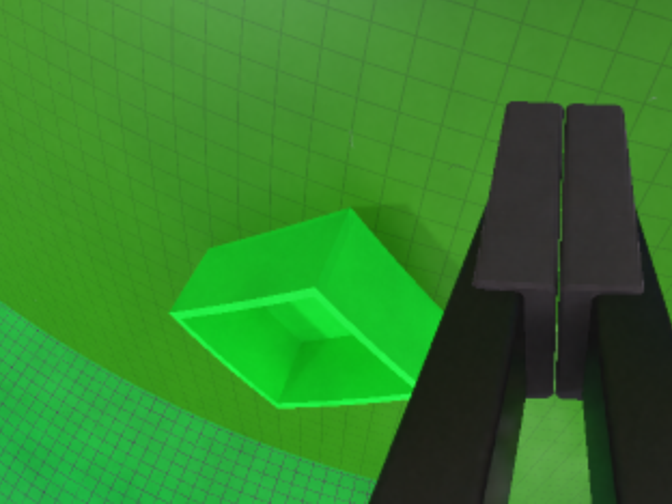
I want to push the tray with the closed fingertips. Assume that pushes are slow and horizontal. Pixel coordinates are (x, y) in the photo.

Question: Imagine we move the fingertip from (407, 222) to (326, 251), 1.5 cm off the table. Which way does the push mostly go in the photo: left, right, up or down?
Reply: left

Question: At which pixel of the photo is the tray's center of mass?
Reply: (311, 313)

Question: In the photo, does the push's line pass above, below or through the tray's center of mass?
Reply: Above it

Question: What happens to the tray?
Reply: It slides, and turns counterclockwise by about 15° (seen from above).
